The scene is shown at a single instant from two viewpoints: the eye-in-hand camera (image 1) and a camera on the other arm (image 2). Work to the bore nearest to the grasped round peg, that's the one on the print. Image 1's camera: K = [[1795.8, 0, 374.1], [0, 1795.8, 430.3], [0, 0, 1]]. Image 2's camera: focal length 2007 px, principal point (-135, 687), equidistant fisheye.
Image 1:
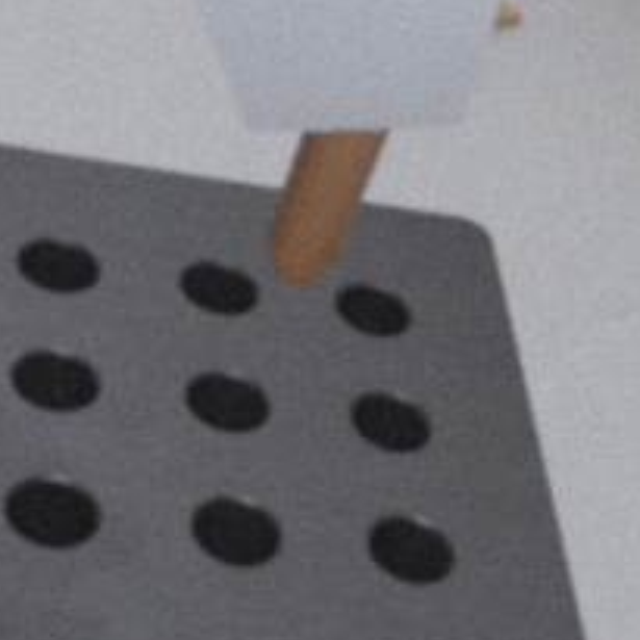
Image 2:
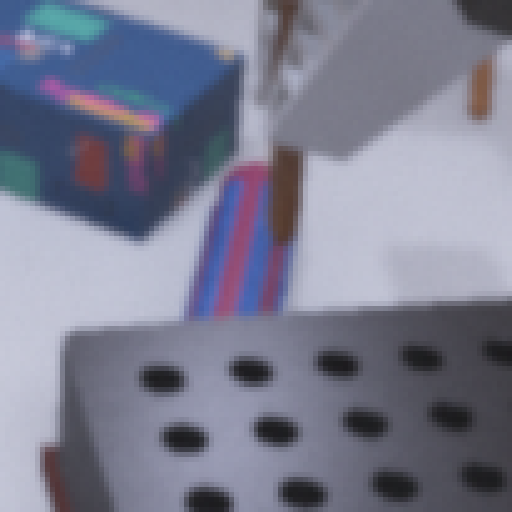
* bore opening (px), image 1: (236, 530)
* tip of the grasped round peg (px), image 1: (291, 272)
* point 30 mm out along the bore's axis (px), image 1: (337, 236)
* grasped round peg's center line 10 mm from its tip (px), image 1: (332, 165)
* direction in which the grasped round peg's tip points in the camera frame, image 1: [-0.30, 0.62, 0.72]
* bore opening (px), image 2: (251, 371)
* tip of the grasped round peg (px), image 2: (282, 242)
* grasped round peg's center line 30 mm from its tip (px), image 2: (294, 55)
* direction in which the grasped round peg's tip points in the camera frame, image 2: [0.05, 0.74, 0.67]
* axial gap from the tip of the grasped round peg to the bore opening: 25 mm
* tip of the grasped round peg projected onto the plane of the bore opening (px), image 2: (265, 377)
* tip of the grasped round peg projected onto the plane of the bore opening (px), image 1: (213, 512)

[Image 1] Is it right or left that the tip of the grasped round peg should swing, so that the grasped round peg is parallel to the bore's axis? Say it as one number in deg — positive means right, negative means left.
2

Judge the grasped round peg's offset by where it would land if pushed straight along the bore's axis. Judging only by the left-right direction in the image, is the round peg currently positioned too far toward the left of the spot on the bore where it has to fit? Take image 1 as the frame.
Yes

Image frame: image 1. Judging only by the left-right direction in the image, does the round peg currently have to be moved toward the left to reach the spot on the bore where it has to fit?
No

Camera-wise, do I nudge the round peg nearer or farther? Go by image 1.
nearer

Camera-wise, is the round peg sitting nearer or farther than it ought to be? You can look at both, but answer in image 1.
farther

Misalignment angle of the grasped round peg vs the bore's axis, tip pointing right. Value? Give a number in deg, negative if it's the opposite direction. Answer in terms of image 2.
3

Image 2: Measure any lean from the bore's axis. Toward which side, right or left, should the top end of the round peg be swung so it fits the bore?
right
